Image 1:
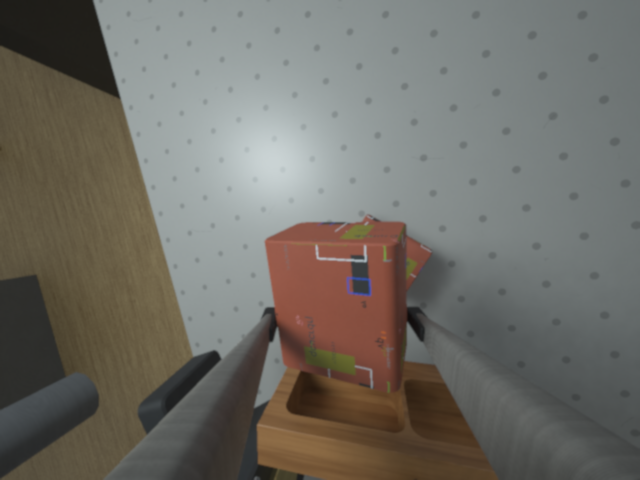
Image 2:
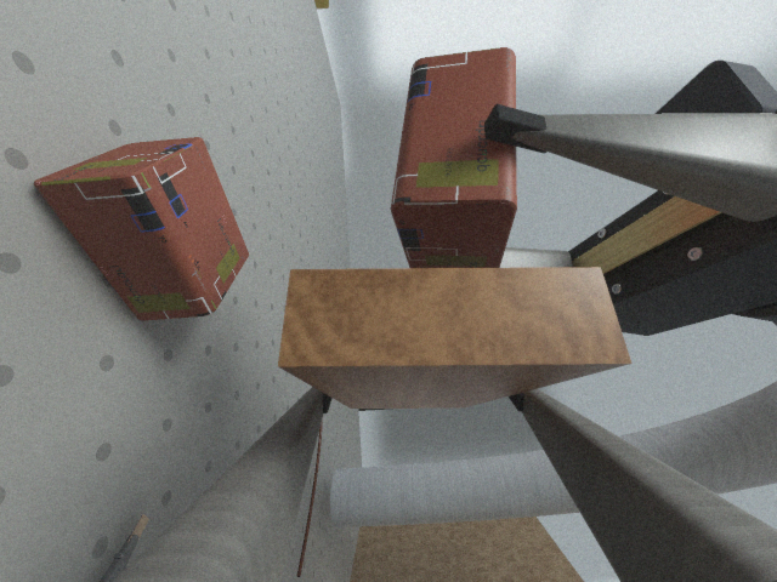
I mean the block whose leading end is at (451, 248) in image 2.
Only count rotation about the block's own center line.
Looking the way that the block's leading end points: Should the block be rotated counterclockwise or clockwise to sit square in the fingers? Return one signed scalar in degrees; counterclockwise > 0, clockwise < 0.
+24
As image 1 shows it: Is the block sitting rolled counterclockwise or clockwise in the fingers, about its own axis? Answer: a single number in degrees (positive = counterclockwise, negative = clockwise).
-24
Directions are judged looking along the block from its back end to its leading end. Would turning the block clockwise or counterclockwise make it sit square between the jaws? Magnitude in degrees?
counterclockwise, 24 degrees
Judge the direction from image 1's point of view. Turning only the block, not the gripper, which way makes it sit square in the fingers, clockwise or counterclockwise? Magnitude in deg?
counterclockwise, 24 degrees
